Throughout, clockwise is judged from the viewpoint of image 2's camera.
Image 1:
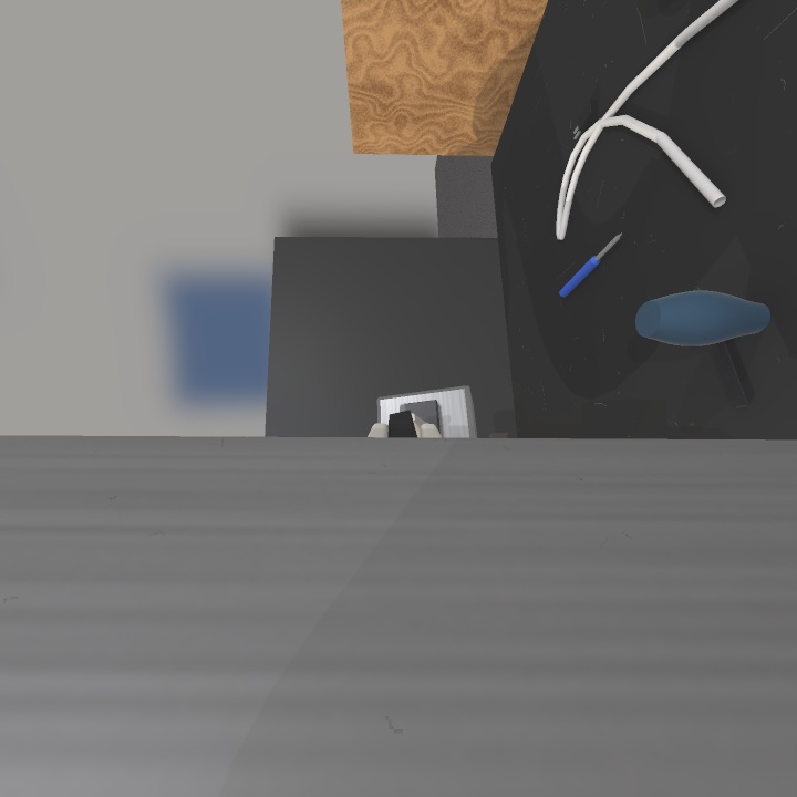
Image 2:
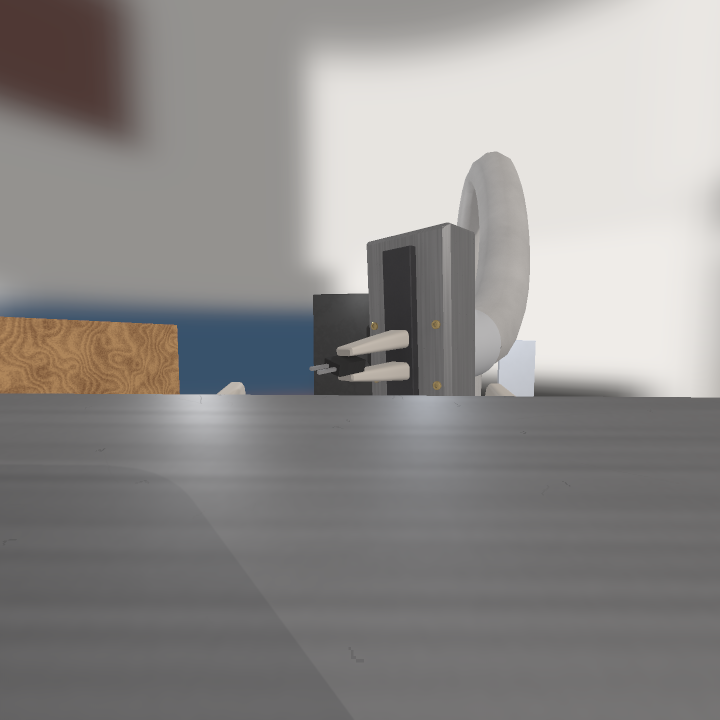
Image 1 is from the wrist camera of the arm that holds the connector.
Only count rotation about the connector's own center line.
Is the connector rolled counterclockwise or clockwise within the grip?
Clockwise

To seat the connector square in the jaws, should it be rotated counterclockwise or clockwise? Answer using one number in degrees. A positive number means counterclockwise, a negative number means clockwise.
15

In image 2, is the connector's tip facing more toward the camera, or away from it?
Toward
